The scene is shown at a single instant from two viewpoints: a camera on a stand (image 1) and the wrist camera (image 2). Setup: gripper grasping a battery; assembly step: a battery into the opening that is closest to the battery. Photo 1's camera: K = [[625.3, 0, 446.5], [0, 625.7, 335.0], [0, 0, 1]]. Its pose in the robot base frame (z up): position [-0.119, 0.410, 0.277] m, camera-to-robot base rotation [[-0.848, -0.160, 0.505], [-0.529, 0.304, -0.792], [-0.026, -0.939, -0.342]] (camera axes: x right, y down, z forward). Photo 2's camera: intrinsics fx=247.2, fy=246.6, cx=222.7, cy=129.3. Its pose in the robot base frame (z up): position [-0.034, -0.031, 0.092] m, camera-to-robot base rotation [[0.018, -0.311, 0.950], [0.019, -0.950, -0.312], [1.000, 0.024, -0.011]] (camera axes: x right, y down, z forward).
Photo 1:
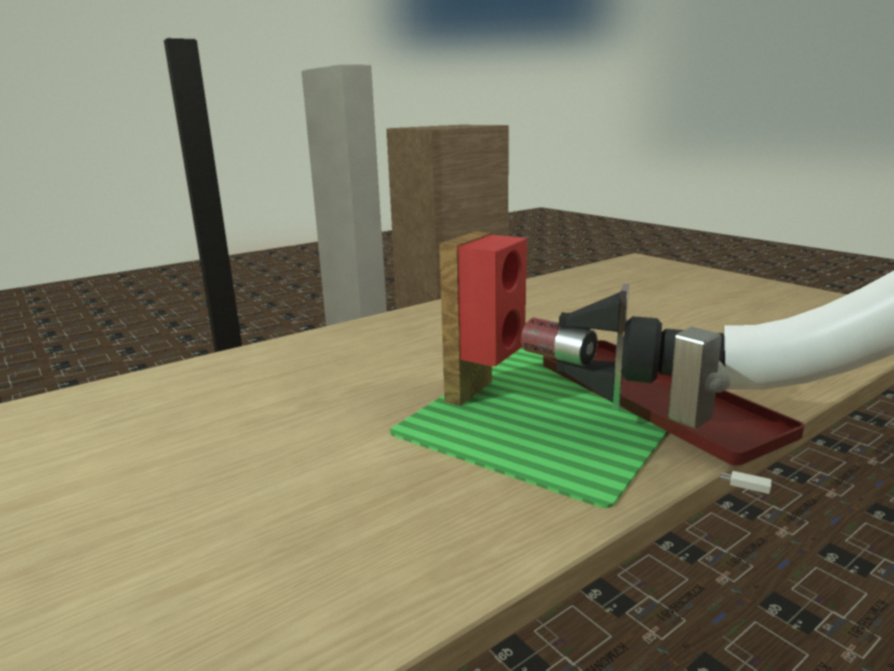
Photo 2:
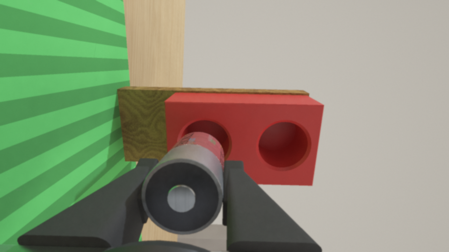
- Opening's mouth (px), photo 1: (511,329)
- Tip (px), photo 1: (530,334)
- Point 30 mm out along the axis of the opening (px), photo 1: (540,334)
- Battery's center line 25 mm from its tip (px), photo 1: (553,340)
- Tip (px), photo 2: (198,156)
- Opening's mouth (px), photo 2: (204,144)
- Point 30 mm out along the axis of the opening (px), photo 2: (200,162)
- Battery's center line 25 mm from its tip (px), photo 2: (193,169)
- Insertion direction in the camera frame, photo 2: [0.02, -0.30, 0.95]
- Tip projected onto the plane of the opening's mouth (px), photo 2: (201,145)
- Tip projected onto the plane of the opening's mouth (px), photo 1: (511,331)
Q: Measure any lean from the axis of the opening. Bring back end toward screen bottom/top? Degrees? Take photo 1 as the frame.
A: Toward screen top, 3°
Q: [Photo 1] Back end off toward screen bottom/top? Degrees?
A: Toward screen bottom, 3°
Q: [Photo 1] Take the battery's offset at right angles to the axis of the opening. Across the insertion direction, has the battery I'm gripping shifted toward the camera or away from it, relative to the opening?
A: It has shifted away from the camera.
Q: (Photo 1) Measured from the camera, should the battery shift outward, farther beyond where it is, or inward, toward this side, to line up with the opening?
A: Inward
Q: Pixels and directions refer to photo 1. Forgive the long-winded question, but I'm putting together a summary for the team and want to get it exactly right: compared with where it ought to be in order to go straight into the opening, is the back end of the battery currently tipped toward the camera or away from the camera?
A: Toward
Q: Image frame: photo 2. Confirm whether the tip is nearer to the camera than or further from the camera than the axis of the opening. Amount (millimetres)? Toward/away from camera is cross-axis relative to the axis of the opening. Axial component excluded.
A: 1.5 mm further
